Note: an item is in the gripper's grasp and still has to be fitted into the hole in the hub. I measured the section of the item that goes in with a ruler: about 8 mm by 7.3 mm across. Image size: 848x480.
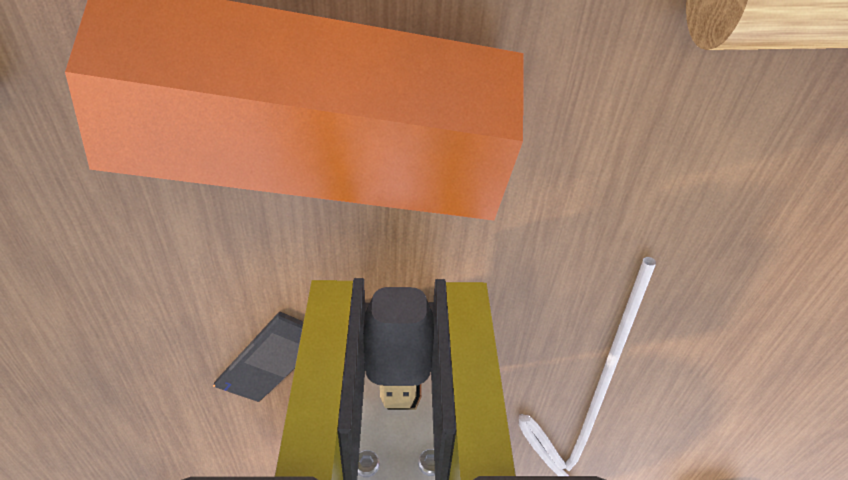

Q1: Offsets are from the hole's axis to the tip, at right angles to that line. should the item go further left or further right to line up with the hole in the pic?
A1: further right
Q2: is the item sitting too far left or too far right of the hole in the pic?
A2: too far left
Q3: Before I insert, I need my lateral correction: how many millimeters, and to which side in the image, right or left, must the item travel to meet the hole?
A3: 0.9 mm, right
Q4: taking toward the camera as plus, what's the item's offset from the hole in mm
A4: +0.9 mm
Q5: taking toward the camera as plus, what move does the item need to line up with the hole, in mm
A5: -0.9 mm
